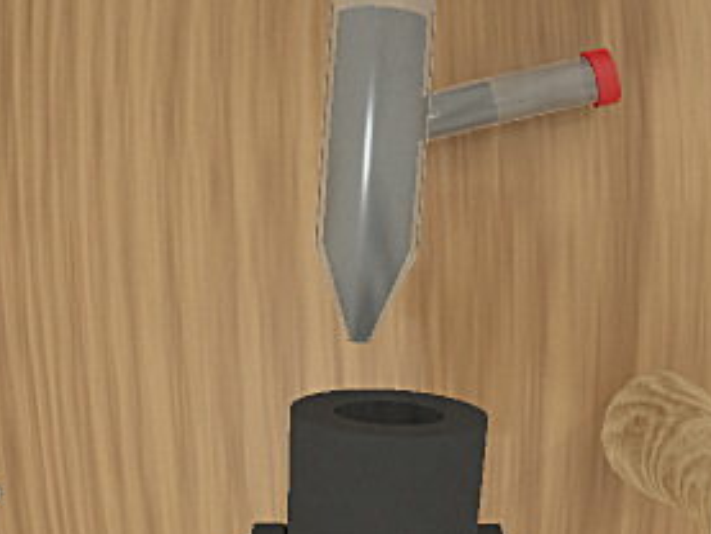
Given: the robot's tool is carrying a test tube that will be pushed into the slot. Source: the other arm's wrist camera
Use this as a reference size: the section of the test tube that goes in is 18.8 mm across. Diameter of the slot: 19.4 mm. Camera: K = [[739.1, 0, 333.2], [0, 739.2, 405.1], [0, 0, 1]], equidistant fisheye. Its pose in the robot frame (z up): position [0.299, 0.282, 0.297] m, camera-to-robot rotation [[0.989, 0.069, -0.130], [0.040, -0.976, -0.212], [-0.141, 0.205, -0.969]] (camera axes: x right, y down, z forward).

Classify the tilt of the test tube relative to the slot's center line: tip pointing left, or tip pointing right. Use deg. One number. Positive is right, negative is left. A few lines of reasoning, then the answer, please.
Tip at x=359, y=340
50 mm back along its center line: x=379, y=68
If it were straight, that would be at x=370, y=70
The difference has a component of 9.2 px right
At about 5.57 px/mm, that's 9.2 / 5.57 = 1.7 mm
Its tail end leans asin(1.7 / 50) = 2° that way, so its tip points left
=> -2
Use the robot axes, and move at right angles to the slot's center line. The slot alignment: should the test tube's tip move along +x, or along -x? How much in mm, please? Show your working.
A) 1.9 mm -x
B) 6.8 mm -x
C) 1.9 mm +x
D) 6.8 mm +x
Move right ≈ 6.0 mm, along [1.00, 0.00, -0.08]
Move to the far side ≈ -10.3 mm, along [-0.08, 0.02, -1.00]
x: 6.0 × 1.0 + -10.3 × -0.08 = 6.8 mm
=> D
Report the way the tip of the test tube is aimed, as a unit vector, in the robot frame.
[-0.04, -1.00, -0.07]
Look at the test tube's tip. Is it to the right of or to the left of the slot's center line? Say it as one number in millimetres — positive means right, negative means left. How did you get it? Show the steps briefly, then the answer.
Tip at x=359, y=340, slot at x=389, y=409
Gap along the axis ≈ 10.4 mm
Pushed straight in, it lands at x=356, y=395
Its miss has a component of 33.4 px left
Scale that way ≈ 5.54 px/mm
Offset = 33.4 / 5.54 = 6.0 mm
=> -6.0
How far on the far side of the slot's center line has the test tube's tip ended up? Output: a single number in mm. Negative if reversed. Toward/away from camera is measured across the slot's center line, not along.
+10.3
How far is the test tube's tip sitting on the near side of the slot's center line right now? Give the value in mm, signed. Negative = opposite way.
-10.3
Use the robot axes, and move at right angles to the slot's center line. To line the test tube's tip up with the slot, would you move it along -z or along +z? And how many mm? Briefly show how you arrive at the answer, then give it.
Move right ≈ 6.0 mm, along [1.00, 0.00, -0.08]
Move to the far side ≈ -10.3 mm, along [-0.08, 0.02, -1.00]
z: 6.0 × -0.08 + -10.3 × -1.0 = 9.8 mm
=> 9.8 mm +z
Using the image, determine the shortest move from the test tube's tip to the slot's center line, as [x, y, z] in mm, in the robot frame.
[6.8, -0.2, 9.8]
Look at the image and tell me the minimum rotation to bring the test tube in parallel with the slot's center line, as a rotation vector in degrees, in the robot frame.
[-3, 0, 2]
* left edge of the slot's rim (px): x=334, y=407
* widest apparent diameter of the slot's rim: 111 px
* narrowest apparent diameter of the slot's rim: 26 px
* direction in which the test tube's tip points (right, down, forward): [-0.07, 0.96, 0.28]
